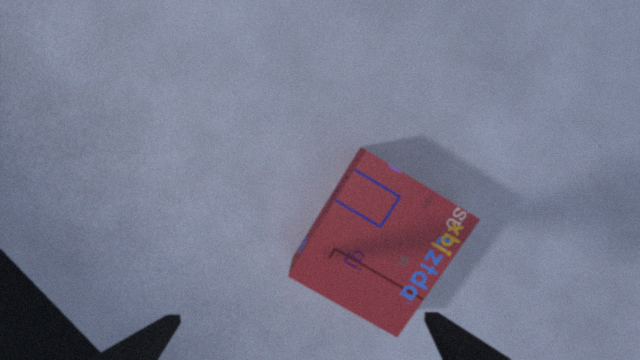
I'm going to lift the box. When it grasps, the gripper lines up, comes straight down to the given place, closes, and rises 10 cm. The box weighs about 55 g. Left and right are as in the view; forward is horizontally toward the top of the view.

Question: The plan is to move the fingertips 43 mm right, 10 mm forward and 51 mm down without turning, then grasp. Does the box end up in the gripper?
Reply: No

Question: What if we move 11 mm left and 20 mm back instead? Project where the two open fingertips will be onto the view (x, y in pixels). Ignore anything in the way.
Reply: [158, 358] and [397, 356]

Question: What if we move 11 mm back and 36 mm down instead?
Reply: [209, 298] and [403, 296]

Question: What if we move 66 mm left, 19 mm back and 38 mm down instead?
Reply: [97, 310] and [286, 308]

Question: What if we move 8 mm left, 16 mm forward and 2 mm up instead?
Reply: [157, 287] and [409, 284]
